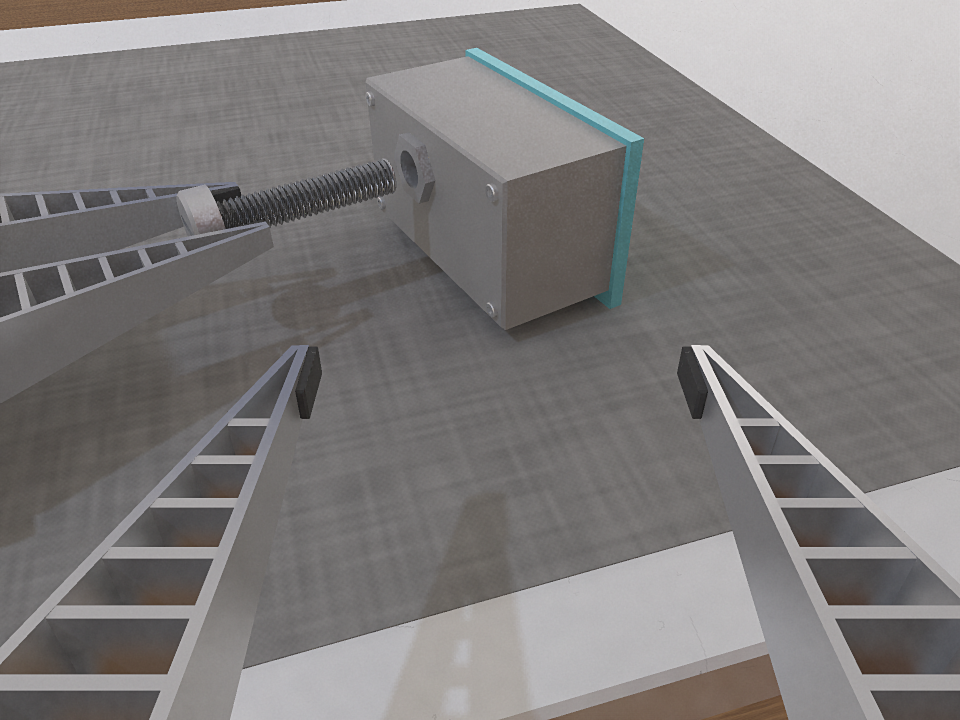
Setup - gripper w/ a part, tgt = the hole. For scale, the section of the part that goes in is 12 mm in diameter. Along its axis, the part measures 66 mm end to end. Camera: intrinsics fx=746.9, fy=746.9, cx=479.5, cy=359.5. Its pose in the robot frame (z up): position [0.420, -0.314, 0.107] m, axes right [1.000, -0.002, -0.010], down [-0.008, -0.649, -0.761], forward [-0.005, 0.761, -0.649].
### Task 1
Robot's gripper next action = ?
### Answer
It's lined up and straight, so slide it straight in.
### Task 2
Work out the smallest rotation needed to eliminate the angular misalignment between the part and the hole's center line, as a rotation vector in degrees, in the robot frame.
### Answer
[0, 0, 0]
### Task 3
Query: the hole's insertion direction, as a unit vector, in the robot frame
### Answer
[0.86, 0.52, 0.00]
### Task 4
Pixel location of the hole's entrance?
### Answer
[409, 169]
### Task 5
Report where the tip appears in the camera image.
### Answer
[389, 175]
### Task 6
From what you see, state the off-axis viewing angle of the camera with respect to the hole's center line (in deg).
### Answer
68°
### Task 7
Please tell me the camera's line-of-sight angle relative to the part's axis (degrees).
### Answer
69°
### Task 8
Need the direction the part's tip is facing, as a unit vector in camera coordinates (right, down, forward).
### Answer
[0.86, -0.34, 0.39]
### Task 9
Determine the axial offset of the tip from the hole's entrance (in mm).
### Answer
7 mm
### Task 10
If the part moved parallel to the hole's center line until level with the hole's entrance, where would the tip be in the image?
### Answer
[409, 170]
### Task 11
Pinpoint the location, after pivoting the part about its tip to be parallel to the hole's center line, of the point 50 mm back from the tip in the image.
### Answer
[241, 215]
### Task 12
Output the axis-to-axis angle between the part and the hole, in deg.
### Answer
0°
